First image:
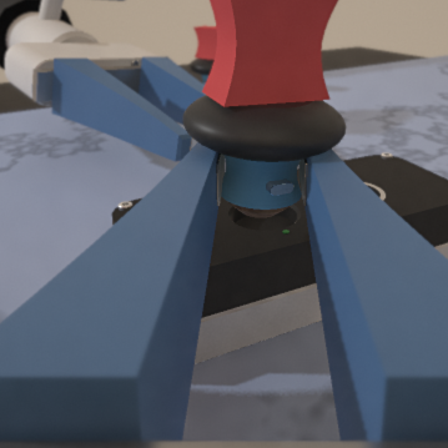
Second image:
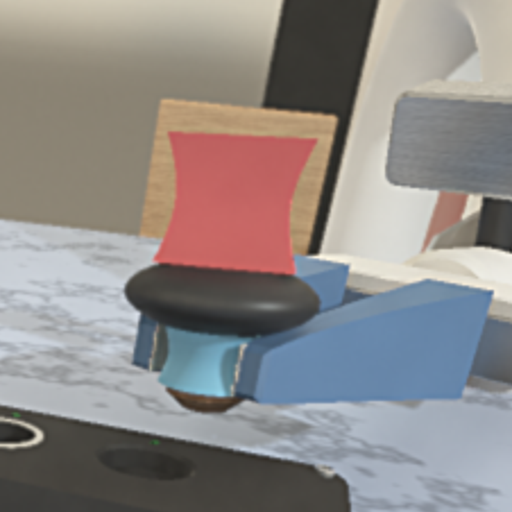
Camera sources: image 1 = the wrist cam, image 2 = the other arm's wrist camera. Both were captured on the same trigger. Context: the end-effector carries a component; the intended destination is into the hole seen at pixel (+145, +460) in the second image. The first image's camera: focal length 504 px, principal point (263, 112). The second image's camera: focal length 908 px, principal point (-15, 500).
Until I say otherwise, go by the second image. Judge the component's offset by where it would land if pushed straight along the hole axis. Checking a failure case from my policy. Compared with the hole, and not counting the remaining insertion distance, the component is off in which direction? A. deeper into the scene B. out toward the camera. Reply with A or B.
A
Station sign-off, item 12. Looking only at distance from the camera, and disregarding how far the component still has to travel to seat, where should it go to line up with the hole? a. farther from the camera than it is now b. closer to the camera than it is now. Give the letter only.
b
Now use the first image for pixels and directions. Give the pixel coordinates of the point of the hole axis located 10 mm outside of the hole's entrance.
(264, 185)
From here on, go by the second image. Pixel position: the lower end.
(203, 407)
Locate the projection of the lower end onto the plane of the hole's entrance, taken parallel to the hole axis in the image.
(195, 448)
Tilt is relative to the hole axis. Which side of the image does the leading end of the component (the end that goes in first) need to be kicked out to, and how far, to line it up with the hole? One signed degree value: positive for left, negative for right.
3°
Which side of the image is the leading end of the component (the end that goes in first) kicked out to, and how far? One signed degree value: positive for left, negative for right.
-3°
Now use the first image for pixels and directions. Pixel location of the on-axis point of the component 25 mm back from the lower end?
(264, 127)
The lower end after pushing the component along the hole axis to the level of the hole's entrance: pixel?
(258, 242)
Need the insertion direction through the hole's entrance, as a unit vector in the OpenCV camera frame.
[0.00, 0.97, 0.26]
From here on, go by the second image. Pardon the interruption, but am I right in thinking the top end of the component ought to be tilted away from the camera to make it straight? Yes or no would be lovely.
No
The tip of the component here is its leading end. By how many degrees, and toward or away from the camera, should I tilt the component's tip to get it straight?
2 degrees, away from the camera.
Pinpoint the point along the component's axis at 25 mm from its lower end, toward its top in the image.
(218, 305)
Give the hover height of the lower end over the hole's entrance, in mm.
10.8
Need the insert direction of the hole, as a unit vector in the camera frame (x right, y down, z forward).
[-0.10, 0.92, 0.39]
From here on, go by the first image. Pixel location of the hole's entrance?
(264, 212)
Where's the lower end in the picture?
(258, 209)
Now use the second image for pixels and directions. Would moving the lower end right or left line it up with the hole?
left
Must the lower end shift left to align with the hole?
yes
